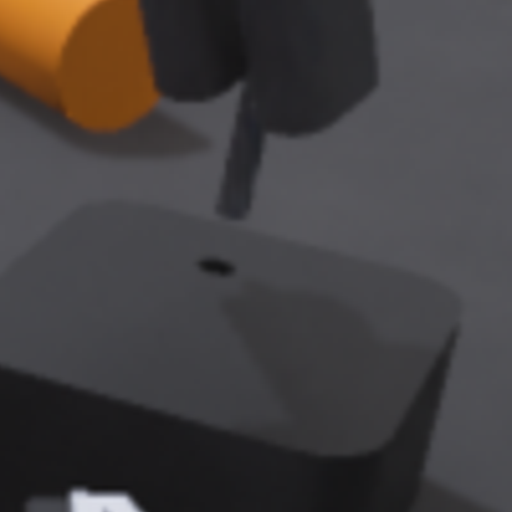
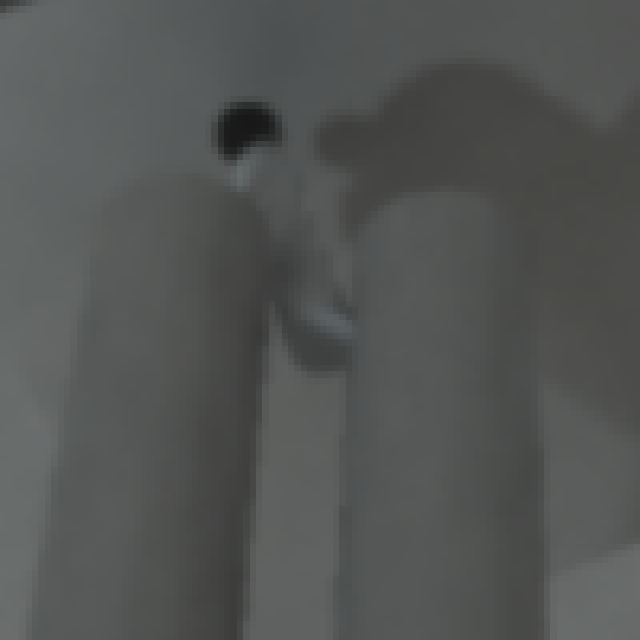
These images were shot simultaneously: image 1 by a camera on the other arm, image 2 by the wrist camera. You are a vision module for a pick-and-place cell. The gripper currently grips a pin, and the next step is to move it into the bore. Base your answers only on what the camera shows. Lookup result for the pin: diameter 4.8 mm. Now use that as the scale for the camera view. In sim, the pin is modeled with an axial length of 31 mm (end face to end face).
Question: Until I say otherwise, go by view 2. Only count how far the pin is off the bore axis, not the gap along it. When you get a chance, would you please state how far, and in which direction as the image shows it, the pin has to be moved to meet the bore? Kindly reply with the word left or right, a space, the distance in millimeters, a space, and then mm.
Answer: left 1.0 mm
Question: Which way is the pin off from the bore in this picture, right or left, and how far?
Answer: Right, 1.0 mm
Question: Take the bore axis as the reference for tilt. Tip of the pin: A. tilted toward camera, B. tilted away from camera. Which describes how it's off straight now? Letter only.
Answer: A
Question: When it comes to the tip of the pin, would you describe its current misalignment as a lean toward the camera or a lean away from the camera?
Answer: Toward
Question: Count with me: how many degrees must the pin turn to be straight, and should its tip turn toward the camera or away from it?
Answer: 3.9 degrees, away from the camera.
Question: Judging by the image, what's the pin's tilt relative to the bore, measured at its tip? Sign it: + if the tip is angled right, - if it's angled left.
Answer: -4.8°
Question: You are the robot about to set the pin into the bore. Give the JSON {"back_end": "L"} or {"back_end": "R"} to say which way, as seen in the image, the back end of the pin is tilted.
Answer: {"back_end": "R"}
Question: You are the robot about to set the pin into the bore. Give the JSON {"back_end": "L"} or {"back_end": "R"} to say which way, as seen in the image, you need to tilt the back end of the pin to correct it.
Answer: {"back_end": "L"}
